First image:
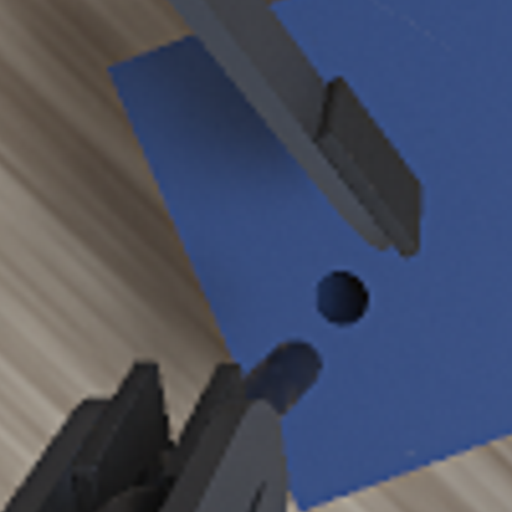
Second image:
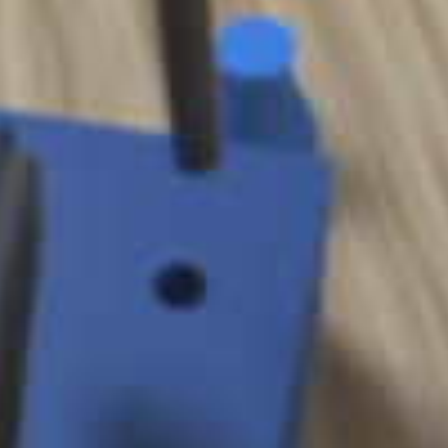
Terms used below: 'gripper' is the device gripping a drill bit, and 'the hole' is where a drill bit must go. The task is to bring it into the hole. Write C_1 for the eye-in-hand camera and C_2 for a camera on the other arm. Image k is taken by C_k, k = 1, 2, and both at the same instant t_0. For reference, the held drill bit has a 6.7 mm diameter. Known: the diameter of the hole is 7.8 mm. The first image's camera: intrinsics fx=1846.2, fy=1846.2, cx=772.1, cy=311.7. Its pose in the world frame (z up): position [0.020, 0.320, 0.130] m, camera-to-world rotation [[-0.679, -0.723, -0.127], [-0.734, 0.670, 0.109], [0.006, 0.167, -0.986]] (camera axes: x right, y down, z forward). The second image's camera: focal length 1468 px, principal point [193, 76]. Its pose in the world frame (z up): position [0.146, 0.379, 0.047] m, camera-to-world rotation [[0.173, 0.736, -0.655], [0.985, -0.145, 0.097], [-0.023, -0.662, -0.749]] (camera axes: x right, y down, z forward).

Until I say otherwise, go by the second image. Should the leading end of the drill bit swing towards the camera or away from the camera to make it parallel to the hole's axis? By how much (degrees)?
2° away
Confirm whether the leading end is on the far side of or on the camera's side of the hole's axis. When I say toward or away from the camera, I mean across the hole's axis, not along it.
far side
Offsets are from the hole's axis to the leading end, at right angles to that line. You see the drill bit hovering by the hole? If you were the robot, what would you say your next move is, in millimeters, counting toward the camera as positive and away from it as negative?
+3.6 mm
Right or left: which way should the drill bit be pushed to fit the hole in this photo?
It should be pushed to the left.
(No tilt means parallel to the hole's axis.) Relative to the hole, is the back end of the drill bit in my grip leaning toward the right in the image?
No
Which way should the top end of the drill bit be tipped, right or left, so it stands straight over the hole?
It should be tipped right.
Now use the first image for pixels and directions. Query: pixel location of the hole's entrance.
[340, 298]
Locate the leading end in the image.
[296, 363]
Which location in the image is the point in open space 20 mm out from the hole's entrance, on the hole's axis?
[306, 322]
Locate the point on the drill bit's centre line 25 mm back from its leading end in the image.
[254, 406]
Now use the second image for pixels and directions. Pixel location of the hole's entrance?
[180, 286]
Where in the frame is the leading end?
[197, 160]
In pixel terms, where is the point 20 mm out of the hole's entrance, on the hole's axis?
[176, 202]
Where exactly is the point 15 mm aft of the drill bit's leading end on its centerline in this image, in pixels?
[190, 83]
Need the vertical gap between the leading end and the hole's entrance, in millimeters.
24.3
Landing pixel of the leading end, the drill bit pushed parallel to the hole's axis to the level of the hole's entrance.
[201, 264]
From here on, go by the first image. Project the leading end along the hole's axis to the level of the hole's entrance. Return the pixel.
[338, 330]
